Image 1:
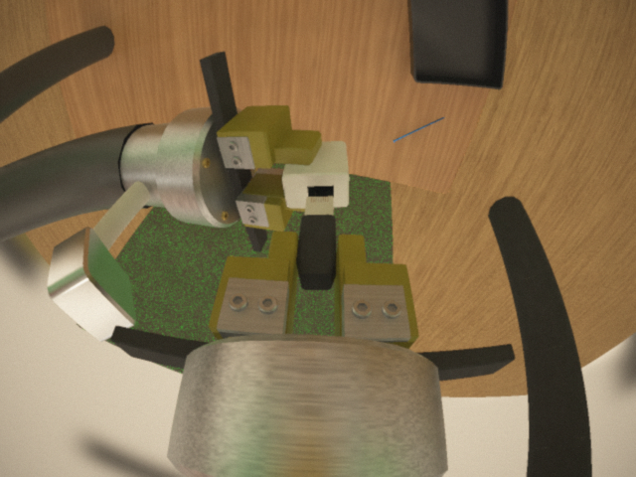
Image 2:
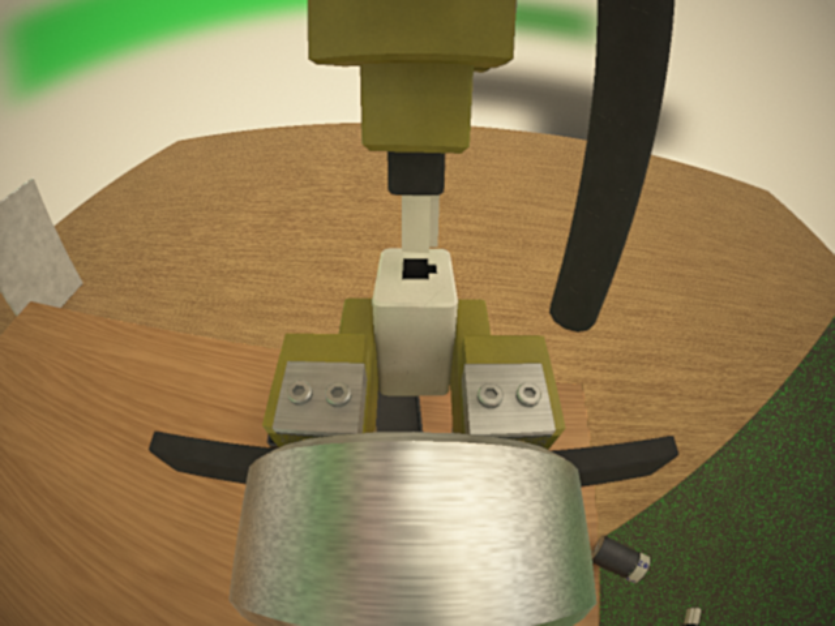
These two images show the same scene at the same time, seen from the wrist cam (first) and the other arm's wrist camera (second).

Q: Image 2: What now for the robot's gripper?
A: It's lined up and straight, so slide it straight in.

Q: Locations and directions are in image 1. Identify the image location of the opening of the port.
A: (320, 192)

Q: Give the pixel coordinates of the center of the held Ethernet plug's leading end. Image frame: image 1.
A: (320, 202)

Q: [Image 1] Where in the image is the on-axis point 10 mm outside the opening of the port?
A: (320, 206)

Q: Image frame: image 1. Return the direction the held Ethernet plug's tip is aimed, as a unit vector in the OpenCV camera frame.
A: [0.04, -0.73, 0.69]

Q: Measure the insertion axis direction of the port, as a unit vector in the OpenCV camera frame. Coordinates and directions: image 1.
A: [0.03, -0.73, 0.68]

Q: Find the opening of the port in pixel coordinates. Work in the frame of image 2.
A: (415, 268)

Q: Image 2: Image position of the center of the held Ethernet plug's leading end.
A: (415, 243)

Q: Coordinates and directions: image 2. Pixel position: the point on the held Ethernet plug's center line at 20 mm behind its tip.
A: (416, 167)

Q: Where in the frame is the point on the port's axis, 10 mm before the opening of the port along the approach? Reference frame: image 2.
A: (415, 234)

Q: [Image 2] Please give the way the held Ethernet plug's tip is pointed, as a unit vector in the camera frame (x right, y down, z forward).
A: [-0.01, 0.81, 0.58]

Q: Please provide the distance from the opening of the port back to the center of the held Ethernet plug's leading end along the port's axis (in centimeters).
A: 0.74 cm

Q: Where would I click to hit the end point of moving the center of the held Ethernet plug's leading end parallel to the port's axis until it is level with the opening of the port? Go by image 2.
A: (415, 268)

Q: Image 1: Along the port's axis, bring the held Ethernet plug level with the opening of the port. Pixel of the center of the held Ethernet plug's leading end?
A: (320, 192)
